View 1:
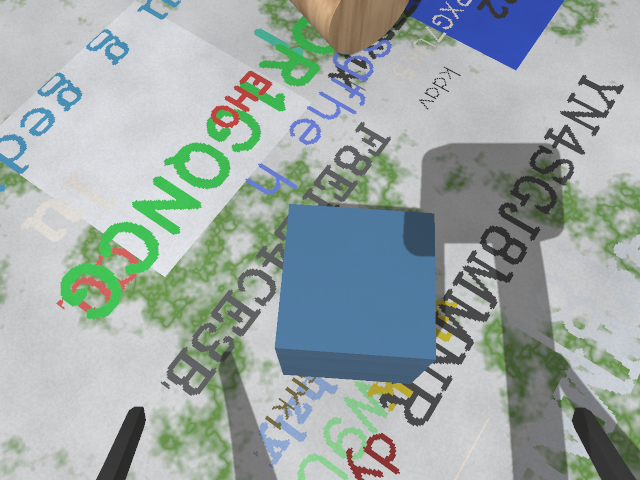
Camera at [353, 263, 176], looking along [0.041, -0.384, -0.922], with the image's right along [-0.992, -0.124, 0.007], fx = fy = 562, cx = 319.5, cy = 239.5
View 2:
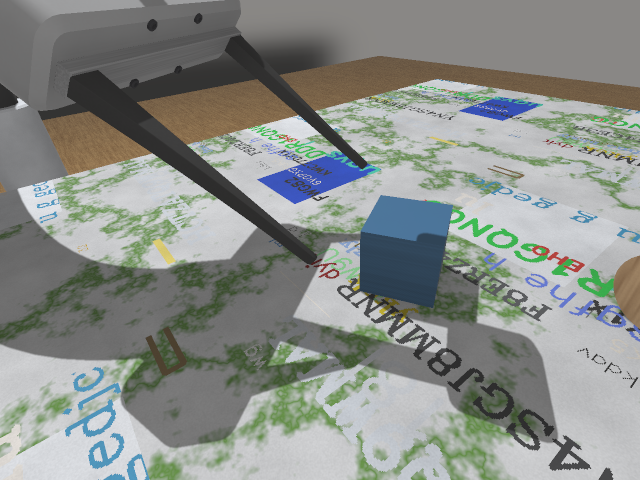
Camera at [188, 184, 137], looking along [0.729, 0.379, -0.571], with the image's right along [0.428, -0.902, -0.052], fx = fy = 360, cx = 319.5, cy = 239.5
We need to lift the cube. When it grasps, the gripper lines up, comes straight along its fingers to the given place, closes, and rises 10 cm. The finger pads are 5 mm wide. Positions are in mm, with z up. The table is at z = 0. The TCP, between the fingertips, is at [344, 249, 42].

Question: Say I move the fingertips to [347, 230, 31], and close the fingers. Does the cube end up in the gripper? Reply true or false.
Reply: true

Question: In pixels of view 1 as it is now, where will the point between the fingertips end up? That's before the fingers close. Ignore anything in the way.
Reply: [353, 341]

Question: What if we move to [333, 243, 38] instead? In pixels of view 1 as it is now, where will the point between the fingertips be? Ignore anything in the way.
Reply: [408, 399]

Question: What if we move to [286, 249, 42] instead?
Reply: [615, 447]

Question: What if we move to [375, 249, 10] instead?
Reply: [242, 411]

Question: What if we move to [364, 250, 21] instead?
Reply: [277, 417]
